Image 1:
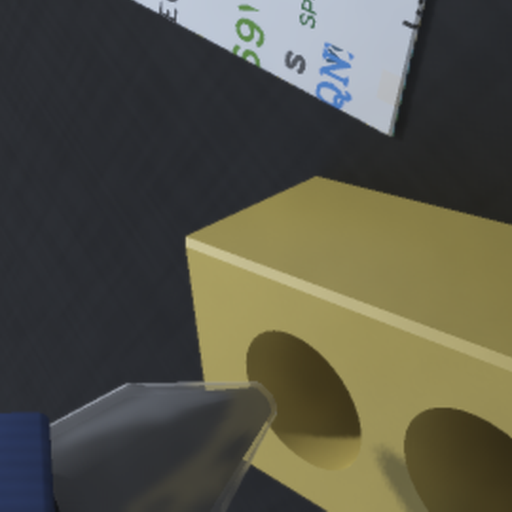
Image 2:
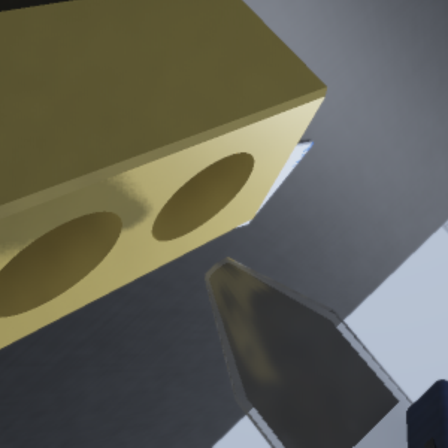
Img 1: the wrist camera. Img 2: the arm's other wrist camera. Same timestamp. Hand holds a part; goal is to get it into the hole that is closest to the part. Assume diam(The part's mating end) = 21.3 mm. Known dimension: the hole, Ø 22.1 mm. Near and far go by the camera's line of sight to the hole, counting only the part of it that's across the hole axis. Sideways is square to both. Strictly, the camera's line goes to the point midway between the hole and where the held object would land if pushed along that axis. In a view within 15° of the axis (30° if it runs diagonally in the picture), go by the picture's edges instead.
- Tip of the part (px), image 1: (262, 400)
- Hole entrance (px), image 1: (300, 399)
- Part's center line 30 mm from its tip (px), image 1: (99, 497)
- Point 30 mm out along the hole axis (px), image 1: (152, 491)
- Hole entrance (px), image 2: (205, 197)
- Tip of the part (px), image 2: (216, 268)
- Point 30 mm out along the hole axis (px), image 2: (315, 327)
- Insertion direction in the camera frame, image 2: [-0.67, -0.67, 0.32]
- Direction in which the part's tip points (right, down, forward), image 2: [-0.67, -0.67, 0.32]
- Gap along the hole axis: 10.4 mm
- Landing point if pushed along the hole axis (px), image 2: (181, 224)
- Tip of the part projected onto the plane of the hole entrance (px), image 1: (311, 370)

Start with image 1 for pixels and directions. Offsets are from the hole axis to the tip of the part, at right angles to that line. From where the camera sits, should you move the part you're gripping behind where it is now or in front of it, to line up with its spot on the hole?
Behind

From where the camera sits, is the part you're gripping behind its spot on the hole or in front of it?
In front

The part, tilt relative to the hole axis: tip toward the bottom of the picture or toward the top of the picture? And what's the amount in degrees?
0°

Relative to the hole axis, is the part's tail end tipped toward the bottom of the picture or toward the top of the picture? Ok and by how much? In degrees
0°

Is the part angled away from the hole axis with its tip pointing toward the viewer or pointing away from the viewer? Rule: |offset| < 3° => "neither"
neither

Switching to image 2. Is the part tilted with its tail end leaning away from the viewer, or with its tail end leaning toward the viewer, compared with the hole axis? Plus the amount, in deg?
0°
